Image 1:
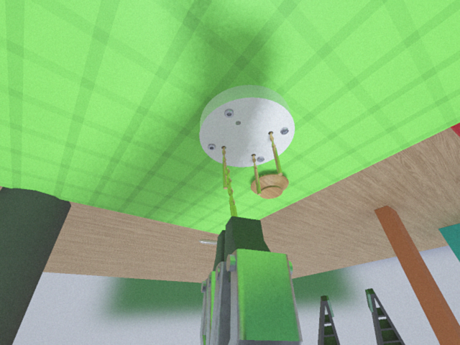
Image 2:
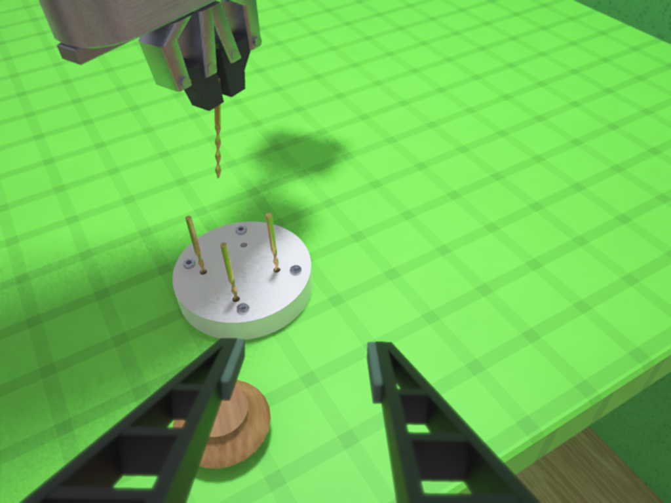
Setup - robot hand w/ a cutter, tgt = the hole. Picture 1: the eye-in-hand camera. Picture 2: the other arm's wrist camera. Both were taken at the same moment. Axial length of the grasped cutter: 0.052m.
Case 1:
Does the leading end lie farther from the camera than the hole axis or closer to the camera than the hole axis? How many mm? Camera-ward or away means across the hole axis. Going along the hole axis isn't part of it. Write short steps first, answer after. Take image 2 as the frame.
Image 2: leading end at (218, 177), hole at (243, 245)
Image 1: leading end at (227, 168), hole at (238, 123)
Let g be the gap along the axis, d the offset away from image 2's camera, and s the offset to the right in image 2
s ≈ -5.9 mm
In image 2 it looks 36.4 mm out along the axis: 0.72 g + 0.69 d + 0.01 s = 36.4
In image 1 it looks 25.1 mm out along the axis: 0.66 g - 0.66 d - 0.37 s = 25.1
Solving: g = 42.8 mm, d = 8.1 mm
Answer: 8.1 mm farther

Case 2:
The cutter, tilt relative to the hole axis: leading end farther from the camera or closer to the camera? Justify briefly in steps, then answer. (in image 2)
If it were straight, the cutter would be seen about 53° from end-on
It's seen about 62° from end-on
Its back end leans 62 - 53 = 9° farther from the camera, so its leading end points closer to the camera
Answer: Closer

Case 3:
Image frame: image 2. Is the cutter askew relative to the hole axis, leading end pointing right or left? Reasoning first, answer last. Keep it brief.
Leading end at (218, 177)
30 mm back along its center line: (217, 121)
If it were straight, that would be at (207, 126)
The difference has a component of 11.4 px right
At about 2.14 px/mm, that's 11.4 / 2.14 = 5.3 mm
Its back end leans asin(5.3 / 30) = 10° that way, so its leading end points left
Answer: Left
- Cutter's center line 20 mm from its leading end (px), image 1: (230, 193)
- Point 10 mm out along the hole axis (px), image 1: (239, 132)
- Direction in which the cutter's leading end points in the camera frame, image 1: [-0.11, -0.65, 0.75]
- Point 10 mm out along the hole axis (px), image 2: (241, 231)
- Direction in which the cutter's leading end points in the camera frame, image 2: [-0.11, 0.82, 0.56]
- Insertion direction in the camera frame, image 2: [0.03, 0.71, 0.71]
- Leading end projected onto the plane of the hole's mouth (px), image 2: (231, 237)
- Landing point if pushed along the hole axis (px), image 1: (224, 120)

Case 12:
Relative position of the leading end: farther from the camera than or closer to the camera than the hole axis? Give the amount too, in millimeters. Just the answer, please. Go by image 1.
3.6 mm closer

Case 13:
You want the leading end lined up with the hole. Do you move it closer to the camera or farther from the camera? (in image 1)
Farther

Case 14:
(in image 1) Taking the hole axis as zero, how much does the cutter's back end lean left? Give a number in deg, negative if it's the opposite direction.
-4

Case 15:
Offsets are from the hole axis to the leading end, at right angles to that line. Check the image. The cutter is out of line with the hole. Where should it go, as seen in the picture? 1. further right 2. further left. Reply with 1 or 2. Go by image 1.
1

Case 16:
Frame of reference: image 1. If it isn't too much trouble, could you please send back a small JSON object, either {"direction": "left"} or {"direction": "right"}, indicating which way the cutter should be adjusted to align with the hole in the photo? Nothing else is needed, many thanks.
{"direction": "right"}
